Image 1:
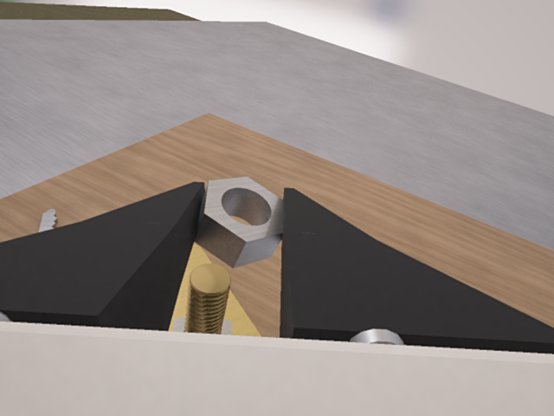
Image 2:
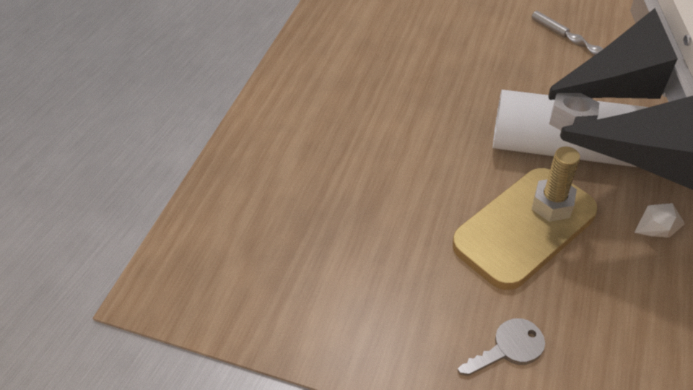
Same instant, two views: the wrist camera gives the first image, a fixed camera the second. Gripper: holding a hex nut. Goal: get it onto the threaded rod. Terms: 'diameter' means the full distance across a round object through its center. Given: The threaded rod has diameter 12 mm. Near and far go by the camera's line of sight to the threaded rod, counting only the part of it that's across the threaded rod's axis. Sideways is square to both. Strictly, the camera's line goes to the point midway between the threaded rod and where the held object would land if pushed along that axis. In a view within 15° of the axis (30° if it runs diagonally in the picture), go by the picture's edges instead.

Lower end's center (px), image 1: (234, 233)
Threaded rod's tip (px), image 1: (210, 277)
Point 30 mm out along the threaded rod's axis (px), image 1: (223, 188)
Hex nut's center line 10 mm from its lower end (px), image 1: (246, 206)
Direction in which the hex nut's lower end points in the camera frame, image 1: [-0.37, 0.68, 0.63]
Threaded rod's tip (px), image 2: (567, 154)
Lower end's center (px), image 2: (571, 122)
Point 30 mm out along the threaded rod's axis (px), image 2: (582, 107)
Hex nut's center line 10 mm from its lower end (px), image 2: (577, 104)
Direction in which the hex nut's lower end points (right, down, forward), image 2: [-0.06, 0.77, 0.63]
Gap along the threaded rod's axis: 16.7 mm
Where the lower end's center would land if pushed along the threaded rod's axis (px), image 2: (563, 148)
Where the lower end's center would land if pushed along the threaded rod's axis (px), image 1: (226, 277)
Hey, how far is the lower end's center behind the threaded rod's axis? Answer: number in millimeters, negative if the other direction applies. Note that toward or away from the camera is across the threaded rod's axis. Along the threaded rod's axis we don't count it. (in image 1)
0.6
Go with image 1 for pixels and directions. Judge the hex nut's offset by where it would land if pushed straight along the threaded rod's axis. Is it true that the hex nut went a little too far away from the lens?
Yes
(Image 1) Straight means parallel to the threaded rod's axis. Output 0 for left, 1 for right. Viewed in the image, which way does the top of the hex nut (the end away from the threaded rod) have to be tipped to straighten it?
0
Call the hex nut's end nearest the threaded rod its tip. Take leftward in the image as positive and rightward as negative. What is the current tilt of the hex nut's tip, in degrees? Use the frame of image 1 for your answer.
10°
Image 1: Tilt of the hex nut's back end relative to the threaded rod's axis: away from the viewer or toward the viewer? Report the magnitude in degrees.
Toward, 6°
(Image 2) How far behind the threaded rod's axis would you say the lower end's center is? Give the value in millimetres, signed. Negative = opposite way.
3.4
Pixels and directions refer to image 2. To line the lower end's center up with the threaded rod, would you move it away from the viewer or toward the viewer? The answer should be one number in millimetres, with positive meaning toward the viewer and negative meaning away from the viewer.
3.4
